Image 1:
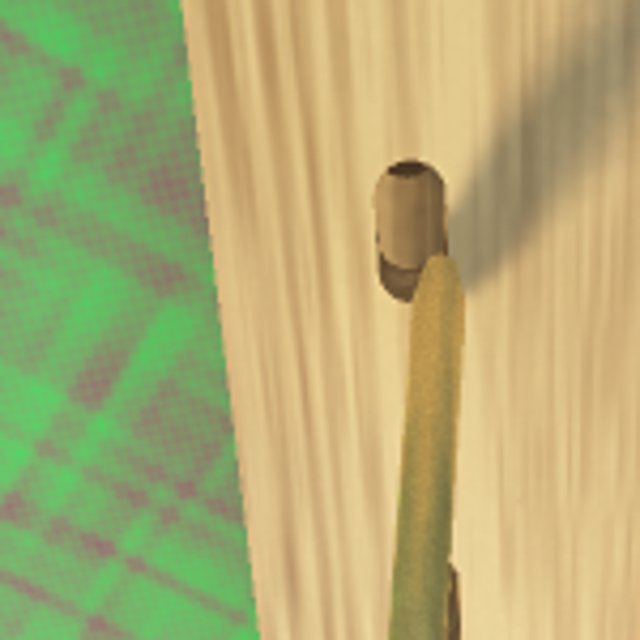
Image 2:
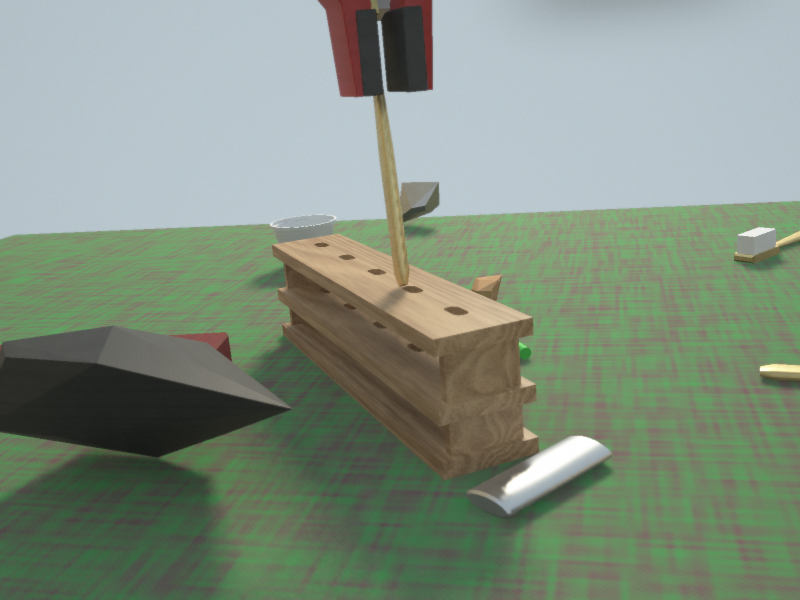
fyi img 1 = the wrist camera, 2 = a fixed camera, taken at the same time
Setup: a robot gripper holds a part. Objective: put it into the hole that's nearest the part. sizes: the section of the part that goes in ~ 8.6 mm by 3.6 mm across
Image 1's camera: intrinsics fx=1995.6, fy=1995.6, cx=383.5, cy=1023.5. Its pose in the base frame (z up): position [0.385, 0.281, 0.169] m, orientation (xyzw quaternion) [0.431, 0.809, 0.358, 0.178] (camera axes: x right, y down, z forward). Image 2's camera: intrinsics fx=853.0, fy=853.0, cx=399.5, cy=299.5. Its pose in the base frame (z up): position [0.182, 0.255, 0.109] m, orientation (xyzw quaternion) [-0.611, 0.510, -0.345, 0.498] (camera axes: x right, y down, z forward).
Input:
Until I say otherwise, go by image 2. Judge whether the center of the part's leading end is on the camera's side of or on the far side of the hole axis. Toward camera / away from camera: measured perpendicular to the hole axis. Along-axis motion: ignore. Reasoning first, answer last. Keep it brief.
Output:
Image 2: leading end at (403, 285), hole at (412, 289)
Image 1: leading end at (440, 282), hole at (411, 233)
Let g be the gap along the axis, d the offset away from image 2's camera, and s the offset to the right in image 2
s ≈ -2.7 mm
In image 2 it looks 1.6 mm out along the axis: 0.97 g + 0.26 d = 1.6
In image 1 it looks 3.2 mm out along the axis: 0.43 g + 0.83 d - 0.36 s = 3.2
Solving: g = 1.1 mm, d = 2.1 mm
Answer: Far side
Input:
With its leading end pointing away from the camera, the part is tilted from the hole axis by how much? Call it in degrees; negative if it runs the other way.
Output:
-22
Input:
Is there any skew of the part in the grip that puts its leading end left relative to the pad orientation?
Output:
Yes
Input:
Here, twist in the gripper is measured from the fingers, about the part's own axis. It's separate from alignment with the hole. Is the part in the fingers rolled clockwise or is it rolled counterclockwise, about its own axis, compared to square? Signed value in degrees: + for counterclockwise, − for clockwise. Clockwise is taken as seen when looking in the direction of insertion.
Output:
+1
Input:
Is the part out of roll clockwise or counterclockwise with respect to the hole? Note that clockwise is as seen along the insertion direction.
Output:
Clockwise
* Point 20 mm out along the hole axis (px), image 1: (421, 388)
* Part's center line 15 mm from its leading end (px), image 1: (427, 466)
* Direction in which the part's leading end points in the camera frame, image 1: [0.06, -0.93, 0.37]
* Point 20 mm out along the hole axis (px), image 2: (407, 226)
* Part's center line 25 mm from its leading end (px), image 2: (393, 208)
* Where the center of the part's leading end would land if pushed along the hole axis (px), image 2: (403, 288)
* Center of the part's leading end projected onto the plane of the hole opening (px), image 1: (439, 274)
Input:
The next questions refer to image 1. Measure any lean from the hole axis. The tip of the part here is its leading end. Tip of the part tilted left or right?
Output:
Right
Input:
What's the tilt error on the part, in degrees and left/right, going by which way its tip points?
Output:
6° right
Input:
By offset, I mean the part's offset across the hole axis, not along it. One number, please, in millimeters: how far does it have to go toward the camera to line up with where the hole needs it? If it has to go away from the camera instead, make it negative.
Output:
+3.0 mm
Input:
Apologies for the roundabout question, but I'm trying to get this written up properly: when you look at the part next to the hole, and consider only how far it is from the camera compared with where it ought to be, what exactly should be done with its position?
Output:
Move it closer to the camera
